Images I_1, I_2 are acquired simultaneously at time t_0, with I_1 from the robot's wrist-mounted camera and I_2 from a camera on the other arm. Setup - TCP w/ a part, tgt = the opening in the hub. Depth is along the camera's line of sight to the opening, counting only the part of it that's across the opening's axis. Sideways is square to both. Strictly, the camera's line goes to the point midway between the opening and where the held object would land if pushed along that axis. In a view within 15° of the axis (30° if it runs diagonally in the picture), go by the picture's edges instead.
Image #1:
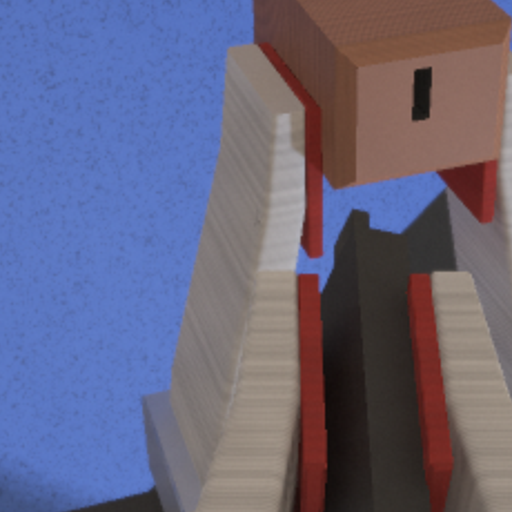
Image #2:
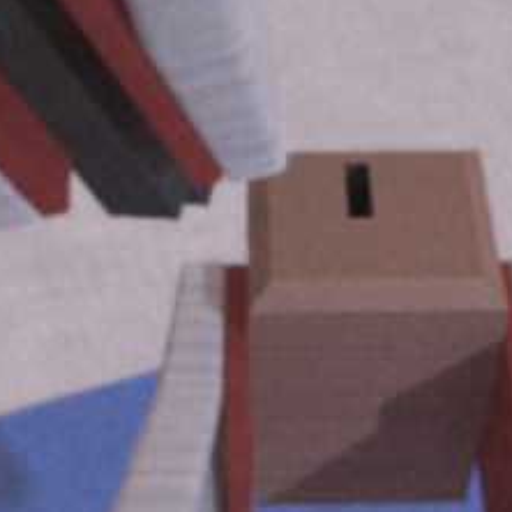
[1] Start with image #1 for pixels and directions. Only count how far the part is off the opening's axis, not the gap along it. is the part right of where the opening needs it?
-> no

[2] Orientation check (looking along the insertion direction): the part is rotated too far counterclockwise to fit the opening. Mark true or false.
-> False

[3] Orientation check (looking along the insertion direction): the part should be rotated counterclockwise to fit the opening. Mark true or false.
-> True

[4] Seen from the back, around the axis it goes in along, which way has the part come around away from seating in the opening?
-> Clockwise

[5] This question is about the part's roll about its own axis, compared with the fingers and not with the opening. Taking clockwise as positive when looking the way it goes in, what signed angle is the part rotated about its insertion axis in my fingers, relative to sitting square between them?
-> 16°

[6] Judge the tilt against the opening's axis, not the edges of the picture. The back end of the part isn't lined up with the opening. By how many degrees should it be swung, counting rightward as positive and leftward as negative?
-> +21°
